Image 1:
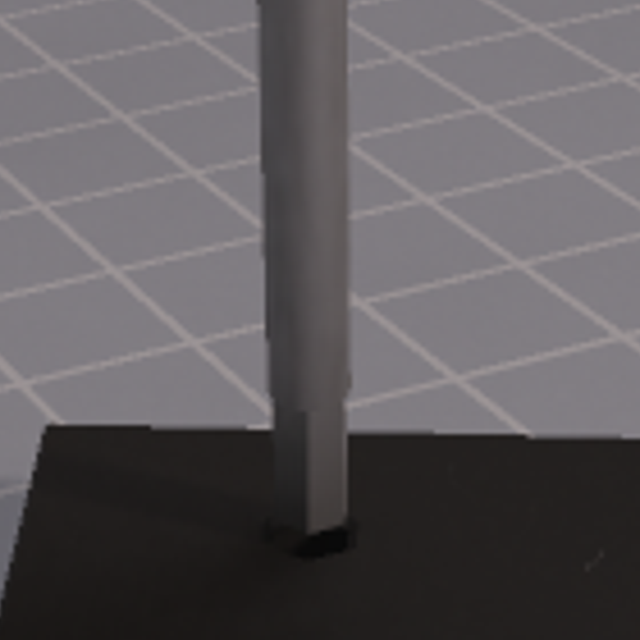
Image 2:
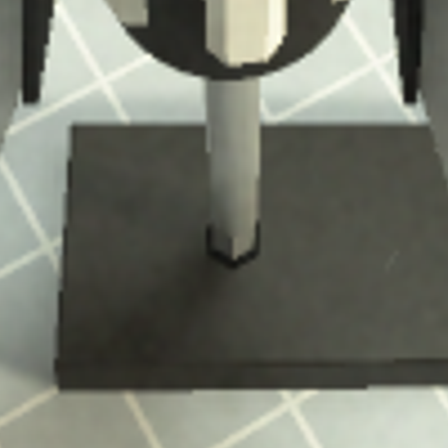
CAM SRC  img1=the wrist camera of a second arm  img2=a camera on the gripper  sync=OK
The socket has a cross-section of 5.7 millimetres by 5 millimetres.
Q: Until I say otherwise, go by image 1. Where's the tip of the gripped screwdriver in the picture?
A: [311, 514]
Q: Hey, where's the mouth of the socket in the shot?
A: [310, 532]
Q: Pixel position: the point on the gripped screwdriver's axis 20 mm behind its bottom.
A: [306, 254]
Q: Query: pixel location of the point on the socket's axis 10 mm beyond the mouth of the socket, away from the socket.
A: [311, 399]
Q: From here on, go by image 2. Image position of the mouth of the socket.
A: [233, 240]
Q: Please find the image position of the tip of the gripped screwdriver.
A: [234, 236]
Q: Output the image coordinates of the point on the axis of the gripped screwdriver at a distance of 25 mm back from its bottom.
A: [233, 174]
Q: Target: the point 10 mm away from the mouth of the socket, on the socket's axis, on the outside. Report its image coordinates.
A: [234, 207]
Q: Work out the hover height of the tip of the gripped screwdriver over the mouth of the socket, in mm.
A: 1.5
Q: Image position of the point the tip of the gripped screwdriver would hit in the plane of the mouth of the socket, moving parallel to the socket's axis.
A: [234, 241]
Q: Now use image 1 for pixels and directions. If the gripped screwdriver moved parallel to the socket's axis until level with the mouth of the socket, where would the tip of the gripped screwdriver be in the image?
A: [311, 533]
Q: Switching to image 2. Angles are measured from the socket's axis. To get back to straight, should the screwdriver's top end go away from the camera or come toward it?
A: Away
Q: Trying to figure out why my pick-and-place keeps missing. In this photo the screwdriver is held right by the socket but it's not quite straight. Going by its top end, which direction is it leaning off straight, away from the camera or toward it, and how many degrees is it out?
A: Toward the camera, 5.9°
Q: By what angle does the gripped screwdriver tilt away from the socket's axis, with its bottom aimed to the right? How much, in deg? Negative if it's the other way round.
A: +0.8
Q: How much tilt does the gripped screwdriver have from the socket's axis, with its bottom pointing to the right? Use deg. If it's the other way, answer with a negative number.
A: +0.8
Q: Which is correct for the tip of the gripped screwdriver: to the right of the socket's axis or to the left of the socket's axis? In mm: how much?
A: 0.1 mm right
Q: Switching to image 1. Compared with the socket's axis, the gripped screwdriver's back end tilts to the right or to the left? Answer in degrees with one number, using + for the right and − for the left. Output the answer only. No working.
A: -1.1
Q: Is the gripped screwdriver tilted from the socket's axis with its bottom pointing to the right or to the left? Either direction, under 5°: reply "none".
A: none
